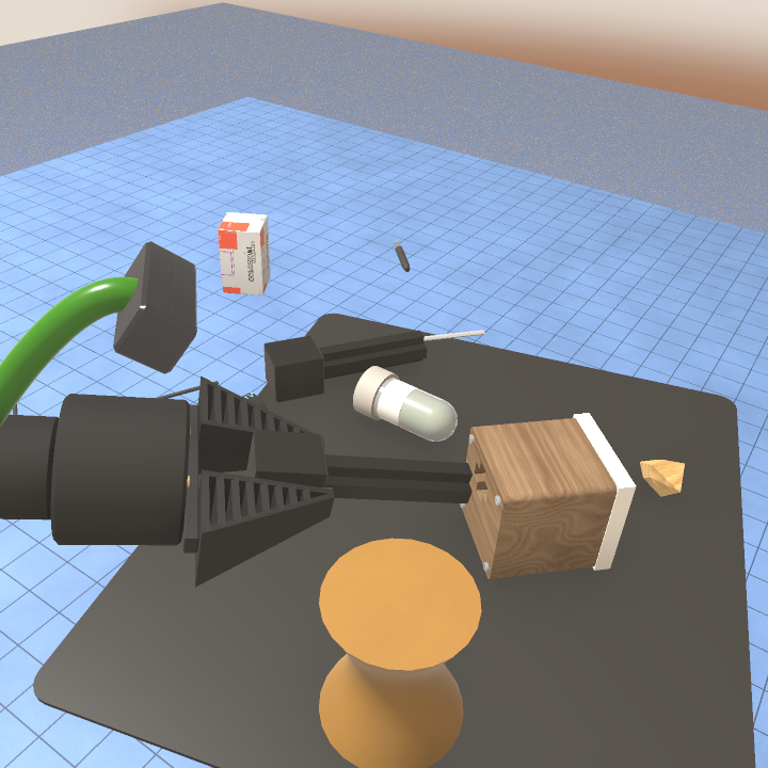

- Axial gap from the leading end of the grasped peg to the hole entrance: 8.6 mm
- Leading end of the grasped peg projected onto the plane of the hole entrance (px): (480, 481)
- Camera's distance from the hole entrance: 40.8 cm
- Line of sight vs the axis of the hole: 74°
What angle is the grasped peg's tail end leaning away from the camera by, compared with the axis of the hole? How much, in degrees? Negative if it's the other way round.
-7
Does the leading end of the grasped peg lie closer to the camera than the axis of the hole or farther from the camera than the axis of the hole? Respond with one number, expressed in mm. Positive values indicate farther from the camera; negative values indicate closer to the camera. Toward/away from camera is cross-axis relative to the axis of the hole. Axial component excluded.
+0.1
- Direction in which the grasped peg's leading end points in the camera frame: [0.96, 0.08, 0.28]
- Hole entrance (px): (481, 481)
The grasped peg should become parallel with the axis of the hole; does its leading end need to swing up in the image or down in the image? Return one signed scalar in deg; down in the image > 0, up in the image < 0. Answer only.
-8
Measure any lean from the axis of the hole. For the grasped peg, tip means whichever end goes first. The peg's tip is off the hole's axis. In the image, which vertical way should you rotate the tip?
Up
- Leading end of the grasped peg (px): (464, 483)
